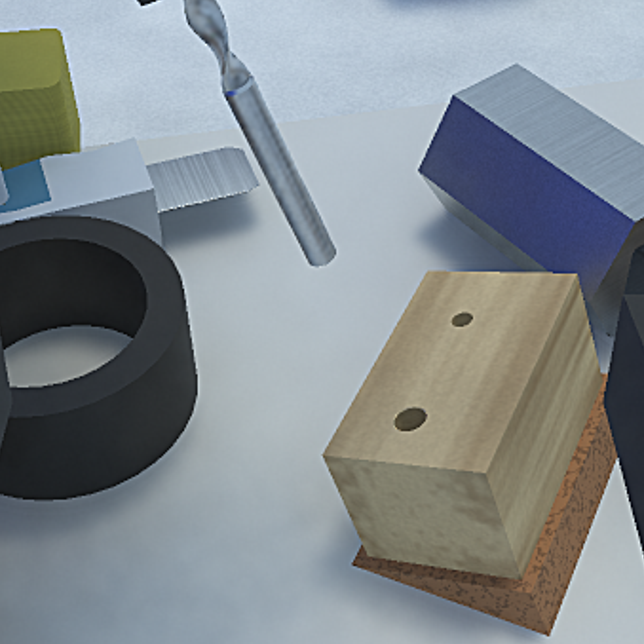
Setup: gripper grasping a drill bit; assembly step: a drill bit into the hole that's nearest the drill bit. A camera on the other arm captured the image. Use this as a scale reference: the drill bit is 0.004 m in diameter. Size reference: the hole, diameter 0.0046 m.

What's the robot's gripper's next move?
Tilt the drill bit's back end 4° to the right and 5° away from the viewer, pivoting on its leading end. Move the drill bit 3.0 mm to the right and 6.2 mm toward the viewer. Then slide it straight in.
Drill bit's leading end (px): [323, 257]
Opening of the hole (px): [409, 418]
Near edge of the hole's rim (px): [414, 429]
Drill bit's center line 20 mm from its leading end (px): [263, 136]
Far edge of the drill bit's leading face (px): [319, 249]
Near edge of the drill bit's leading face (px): [326, 266]
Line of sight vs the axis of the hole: 49°
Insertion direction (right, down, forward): [0.32, 0.71, 0.62]
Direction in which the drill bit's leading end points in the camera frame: [0.36, 0.64, 0.68]
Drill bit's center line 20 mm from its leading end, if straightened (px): [270, 125]
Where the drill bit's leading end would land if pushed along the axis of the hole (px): [379, 399]
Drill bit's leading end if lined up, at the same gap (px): [354, 274]
